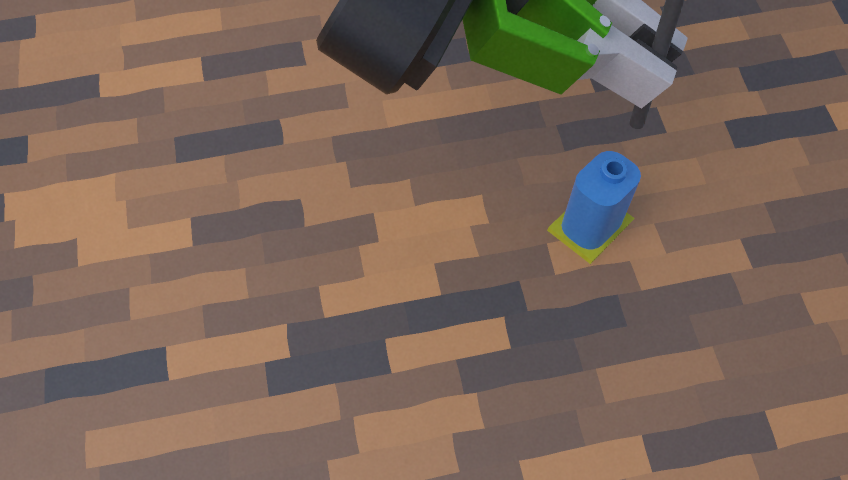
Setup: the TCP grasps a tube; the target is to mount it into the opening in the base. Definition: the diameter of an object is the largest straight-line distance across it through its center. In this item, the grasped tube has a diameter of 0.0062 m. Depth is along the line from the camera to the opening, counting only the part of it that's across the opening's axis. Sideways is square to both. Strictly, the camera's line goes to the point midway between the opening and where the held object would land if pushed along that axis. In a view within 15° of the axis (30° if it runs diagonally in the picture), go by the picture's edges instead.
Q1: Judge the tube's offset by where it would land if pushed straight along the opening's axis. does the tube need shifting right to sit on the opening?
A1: no
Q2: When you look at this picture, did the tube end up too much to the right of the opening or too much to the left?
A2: right
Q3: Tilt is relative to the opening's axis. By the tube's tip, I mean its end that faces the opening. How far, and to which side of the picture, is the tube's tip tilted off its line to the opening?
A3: 2.3° to the right
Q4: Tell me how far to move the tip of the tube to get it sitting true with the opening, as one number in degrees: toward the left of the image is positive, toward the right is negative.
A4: 2.3°
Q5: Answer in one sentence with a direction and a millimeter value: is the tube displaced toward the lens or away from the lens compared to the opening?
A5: It is displaced 2.9 mm away from the lens.
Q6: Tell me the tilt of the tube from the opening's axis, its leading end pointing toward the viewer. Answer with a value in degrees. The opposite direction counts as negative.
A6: -1.6
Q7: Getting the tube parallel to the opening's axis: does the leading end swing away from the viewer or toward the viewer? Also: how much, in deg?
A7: 1.6° toward
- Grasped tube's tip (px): (636, 123)
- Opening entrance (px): (614, 168)
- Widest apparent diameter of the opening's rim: 17 px
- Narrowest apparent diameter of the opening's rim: 13 px
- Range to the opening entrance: 41.0 cm
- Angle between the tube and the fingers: 64.4°
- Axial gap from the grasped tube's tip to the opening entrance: 29.2 mm
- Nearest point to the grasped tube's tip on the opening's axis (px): (630, 126)
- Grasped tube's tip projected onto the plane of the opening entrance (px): (621, 164)
